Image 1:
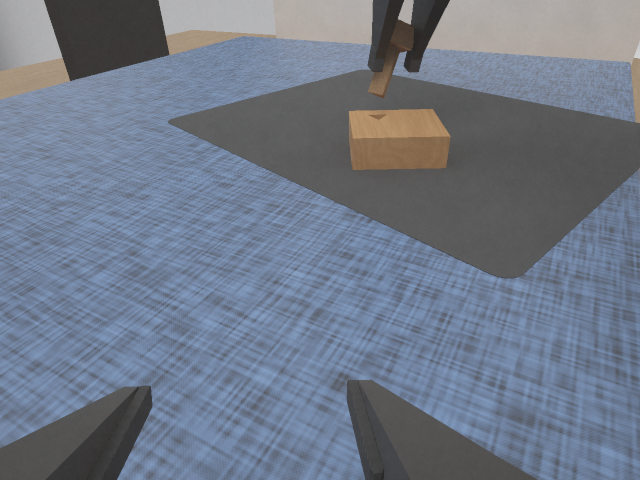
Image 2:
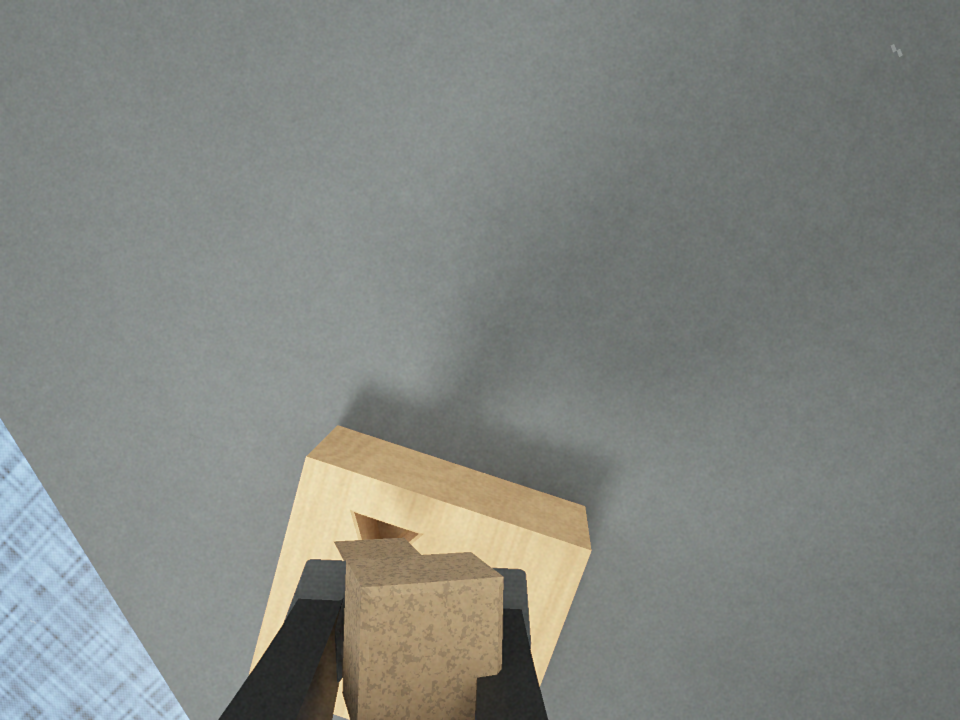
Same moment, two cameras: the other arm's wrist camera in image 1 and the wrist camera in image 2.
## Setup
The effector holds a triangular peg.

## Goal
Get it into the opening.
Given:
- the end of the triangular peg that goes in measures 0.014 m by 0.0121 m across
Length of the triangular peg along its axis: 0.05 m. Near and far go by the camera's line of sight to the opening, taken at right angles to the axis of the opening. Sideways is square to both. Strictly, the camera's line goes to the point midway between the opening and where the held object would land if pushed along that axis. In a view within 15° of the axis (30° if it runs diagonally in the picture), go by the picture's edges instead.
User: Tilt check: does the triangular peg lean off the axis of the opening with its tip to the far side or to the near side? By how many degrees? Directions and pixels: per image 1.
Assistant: Near side, 22°
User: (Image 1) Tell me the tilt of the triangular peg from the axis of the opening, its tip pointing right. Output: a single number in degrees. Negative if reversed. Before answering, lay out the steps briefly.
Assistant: Tip at x=378, y=95
50 mm back along its center line: x=401, y=25
If it were straight, that would be at x=381, y=20
The difference has a component of 21.1 px right
At about 1.46 px/mm, that's 21.1 / 1.46 = 14.5 mm
Its rear end leans asin(14.5 / 50) = 17° that way, so its tip points left
Final answer: -17
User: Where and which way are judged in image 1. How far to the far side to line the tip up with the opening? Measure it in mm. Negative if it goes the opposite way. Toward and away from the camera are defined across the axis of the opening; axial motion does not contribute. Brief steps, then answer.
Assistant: Image 1: tip at x=378, y=95, opening at x=377, y=115
Image 2: tip at x=368, y=559, opening at x=380, y=541
Let g be the gap along the axis, d the offset away from image 1's camera, and s the offset to the right in image 1
s ≈ -0.4 mm
In image 1 it looks 14.3 mm out along the axis: 0.95 g + 0.3 d = 14.3
In image 2 it looks 4.1 mm out along the axis: 0.5 g - 0.86 d - 0.05 s = 4.1
Solving: g = 14.0 mm, d = 3.4 mm
Final answer: -3.4
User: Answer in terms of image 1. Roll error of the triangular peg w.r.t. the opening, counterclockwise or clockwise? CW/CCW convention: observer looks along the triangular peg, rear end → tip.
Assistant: Counterclockwise
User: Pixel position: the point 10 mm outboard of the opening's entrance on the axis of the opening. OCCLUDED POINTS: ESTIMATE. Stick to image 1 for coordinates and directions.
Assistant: x=378, y=102
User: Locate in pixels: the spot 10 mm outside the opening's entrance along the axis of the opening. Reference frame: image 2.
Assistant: x=369, y=564
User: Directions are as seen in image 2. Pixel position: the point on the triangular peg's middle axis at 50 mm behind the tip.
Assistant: x=434, y=658
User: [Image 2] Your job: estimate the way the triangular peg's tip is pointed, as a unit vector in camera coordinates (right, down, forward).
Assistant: [-0.32, 0.03, 0.95]
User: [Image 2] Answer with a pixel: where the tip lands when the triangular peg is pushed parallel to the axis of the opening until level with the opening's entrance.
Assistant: x=384, y=528
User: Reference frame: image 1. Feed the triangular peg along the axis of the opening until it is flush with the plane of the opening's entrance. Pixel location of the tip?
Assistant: x=377, y=114
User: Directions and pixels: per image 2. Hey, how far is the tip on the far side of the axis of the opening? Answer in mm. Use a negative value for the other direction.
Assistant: -3.3
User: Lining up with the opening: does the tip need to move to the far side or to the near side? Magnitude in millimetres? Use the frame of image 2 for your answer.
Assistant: Far side, 3.3 mm
